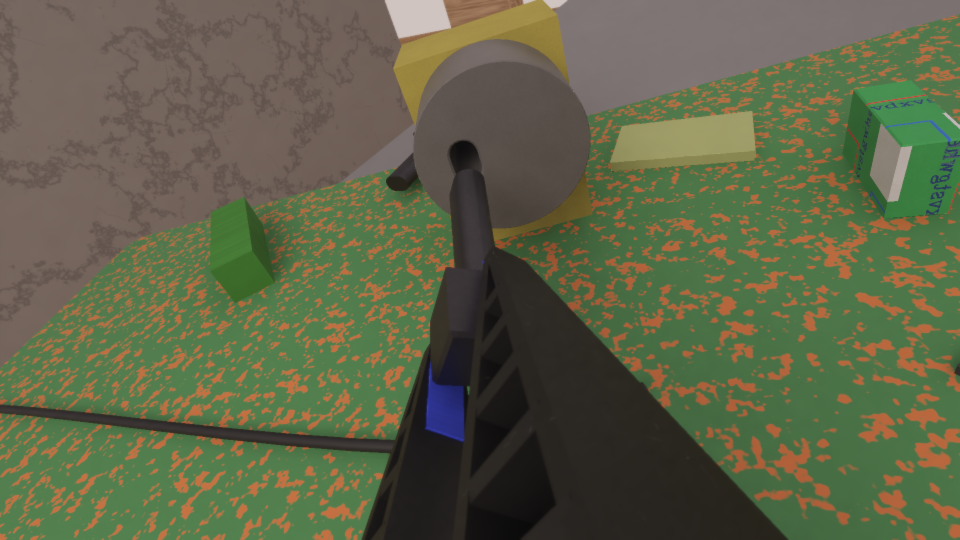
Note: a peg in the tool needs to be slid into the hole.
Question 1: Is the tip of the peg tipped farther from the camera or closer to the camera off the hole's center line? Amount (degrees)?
11 degrees closer
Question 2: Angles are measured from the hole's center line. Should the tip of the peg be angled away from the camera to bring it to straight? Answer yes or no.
yes
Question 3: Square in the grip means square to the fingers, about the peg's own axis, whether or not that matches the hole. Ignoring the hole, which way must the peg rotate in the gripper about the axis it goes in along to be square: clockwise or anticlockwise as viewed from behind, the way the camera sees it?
clockwise
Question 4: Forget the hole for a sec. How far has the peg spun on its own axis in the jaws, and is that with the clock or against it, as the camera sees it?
17 degrees against the clock
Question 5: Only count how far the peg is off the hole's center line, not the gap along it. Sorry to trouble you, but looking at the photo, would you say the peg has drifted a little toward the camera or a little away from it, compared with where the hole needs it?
toward
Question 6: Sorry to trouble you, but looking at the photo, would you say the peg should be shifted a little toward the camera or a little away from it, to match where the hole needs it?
away
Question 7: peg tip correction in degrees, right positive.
2
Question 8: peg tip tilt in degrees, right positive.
-2
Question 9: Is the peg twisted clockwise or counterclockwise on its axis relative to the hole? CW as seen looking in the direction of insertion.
Clockwise
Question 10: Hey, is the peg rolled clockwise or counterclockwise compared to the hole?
Clockwise
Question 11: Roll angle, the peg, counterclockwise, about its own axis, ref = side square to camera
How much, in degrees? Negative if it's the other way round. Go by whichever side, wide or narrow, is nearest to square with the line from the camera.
-18
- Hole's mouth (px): (466, 162)
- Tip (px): (466, 188)
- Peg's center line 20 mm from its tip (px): (471, 230)
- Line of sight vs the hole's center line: 24 degrees
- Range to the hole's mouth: 18.2 cm
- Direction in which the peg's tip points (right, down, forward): [-0.09, -0.73, 0.68]
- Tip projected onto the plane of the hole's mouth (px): (465, 157)
